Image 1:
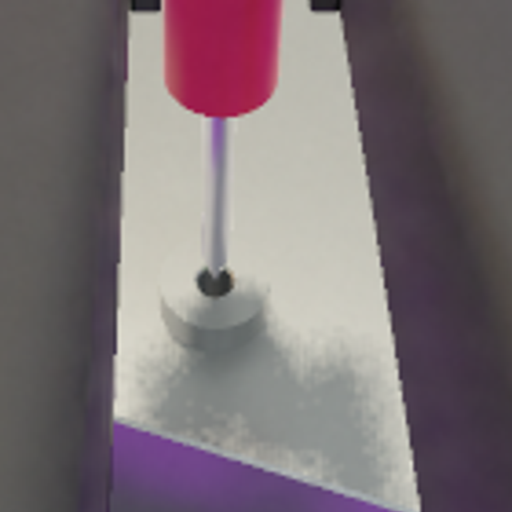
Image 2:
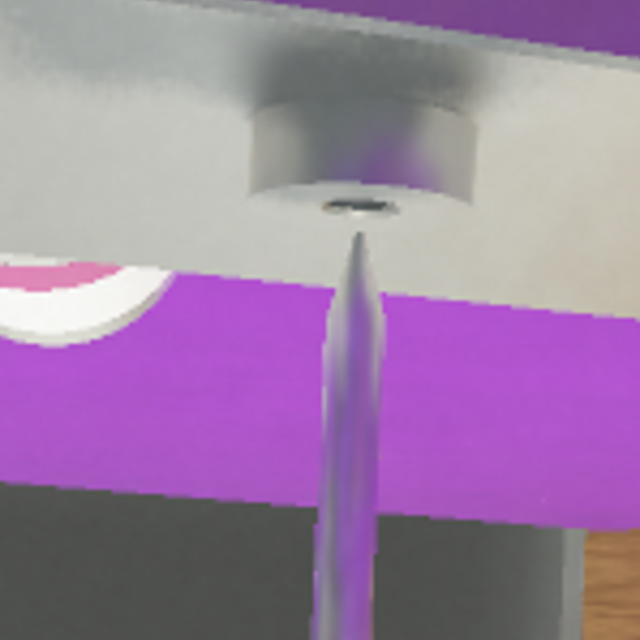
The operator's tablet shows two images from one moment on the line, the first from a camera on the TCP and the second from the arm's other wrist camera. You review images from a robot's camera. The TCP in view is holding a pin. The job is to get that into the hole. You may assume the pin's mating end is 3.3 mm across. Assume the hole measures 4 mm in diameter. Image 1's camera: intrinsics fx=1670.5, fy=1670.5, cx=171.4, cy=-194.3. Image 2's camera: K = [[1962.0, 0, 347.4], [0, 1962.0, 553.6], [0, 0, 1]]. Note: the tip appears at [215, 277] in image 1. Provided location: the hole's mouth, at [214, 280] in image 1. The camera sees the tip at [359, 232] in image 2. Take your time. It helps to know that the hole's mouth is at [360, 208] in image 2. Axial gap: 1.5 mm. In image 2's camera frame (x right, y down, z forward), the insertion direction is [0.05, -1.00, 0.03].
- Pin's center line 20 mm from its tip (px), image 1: [218, 168]
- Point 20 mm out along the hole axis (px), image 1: [217, 171]
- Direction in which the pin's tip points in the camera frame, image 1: [0.00, 0.77, 0.64]
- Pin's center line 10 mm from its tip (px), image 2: [351, 410]
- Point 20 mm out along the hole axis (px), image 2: [344, 564]
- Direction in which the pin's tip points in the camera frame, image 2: [0.05, -1.00, 0.03]
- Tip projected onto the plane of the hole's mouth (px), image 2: [361, 206]
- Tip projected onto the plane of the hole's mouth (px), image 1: [214, 285]
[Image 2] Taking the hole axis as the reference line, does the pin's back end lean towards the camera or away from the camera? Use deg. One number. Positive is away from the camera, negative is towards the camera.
0.0
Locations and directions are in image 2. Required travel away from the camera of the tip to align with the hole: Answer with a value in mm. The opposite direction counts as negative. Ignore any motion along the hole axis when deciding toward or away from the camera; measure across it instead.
1
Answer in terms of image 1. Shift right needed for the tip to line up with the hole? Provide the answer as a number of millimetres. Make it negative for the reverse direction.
0
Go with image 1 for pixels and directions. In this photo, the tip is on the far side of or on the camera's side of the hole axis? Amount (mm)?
1 mm to the camera's side
